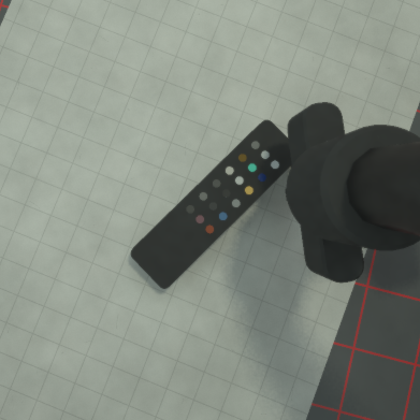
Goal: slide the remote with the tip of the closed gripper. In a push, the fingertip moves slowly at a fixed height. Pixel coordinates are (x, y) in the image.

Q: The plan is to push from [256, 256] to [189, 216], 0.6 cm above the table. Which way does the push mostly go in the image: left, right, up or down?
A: left

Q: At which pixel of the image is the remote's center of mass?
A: [215, 203]

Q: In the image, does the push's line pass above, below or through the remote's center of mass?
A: Below it

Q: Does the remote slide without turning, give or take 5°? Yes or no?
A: No
